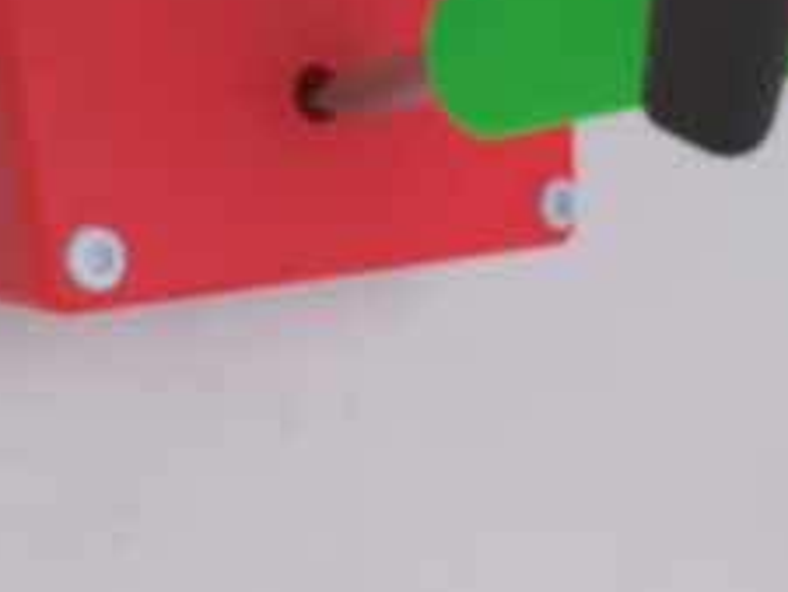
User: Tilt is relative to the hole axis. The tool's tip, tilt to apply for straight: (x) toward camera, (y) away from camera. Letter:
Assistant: y

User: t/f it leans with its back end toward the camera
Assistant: false

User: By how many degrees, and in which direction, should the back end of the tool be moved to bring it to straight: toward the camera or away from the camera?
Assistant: 2°, toward the camera

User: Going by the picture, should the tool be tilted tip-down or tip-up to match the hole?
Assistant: tip-up

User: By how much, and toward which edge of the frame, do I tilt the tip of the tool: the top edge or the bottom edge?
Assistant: 8° toward the top edge

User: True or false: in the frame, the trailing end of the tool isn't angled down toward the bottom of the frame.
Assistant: True

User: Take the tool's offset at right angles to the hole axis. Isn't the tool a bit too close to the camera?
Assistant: Yes

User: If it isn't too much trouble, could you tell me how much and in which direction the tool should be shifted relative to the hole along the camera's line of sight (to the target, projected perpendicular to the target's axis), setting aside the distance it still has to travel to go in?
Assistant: 1 mm away from the camera

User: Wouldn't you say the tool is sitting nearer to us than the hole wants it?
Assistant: Yes

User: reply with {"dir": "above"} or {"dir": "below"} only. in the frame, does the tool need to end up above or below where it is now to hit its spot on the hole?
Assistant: {"dir": "above"}

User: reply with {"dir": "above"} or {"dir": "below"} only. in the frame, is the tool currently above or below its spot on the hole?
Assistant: {"dir": "below"}

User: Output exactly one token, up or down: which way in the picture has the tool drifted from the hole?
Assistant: down
